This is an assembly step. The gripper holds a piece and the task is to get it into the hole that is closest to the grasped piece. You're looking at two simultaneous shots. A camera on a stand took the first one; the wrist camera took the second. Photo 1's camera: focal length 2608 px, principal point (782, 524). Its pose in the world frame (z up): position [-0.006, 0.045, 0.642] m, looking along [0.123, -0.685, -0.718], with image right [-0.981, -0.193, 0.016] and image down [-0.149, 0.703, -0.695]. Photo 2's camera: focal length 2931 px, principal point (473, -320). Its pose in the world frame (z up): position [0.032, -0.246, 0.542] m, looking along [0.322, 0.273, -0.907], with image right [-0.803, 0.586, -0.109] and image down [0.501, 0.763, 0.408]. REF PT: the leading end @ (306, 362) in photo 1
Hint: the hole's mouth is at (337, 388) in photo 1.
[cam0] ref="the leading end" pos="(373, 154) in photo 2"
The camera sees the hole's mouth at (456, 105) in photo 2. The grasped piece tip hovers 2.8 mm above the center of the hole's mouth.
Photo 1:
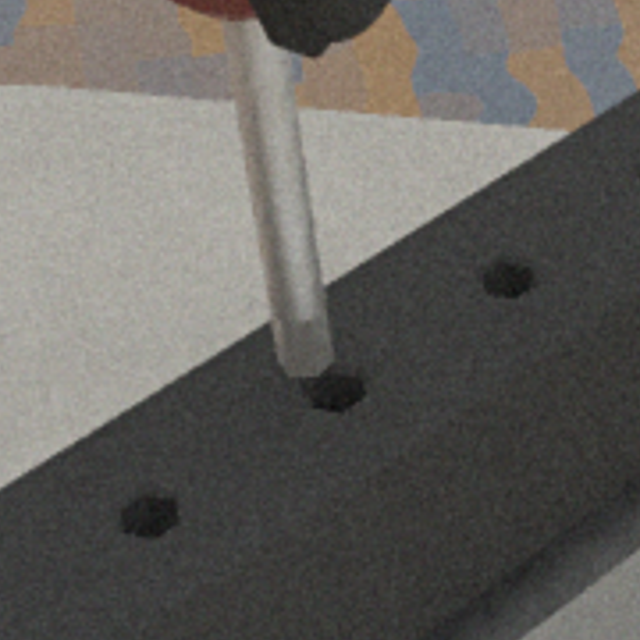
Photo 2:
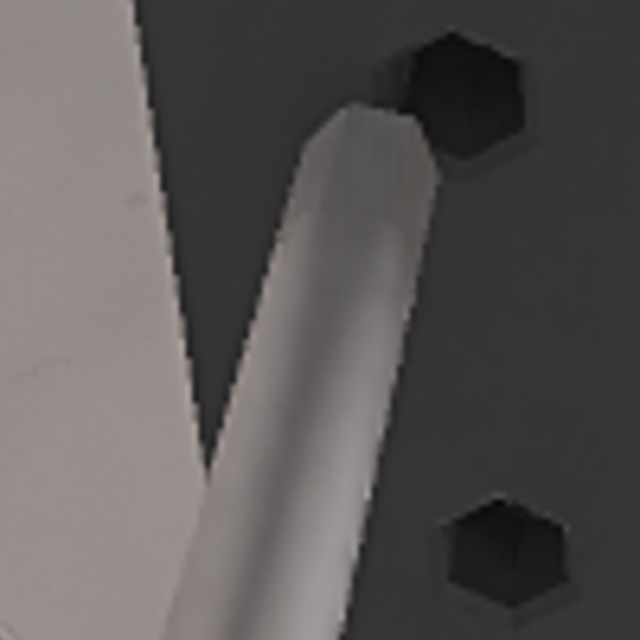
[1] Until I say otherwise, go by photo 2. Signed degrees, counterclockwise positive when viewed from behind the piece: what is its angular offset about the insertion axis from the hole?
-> +14
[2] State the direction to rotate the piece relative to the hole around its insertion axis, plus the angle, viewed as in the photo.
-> clockwise, 14°
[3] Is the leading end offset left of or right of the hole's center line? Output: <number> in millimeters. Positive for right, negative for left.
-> -4
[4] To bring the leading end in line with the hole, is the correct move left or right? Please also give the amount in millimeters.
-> 4 mm right
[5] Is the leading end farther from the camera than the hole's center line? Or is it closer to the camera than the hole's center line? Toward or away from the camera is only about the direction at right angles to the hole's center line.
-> farther
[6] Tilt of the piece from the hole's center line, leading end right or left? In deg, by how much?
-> 0°
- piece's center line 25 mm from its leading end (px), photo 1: (282, 210)
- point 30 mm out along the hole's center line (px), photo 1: (310, 206)
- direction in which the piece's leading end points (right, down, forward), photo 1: [-0.02, 0.70, 0.72]
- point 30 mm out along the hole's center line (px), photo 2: (377, 478)
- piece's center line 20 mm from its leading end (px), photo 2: (312, 396)
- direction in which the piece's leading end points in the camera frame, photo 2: [0.11, -0.41, 0.91]
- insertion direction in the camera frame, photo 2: [0.11, -0.41, 0.91]
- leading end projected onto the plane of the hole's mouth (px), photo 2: (380, 125)
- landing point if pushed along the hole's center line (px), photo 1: (308, 378)
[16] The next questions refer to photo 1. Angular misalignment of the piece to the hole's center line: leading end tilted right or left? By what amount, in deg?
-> 0°
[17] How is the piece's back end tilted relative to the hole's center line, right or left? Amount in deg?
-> 0°
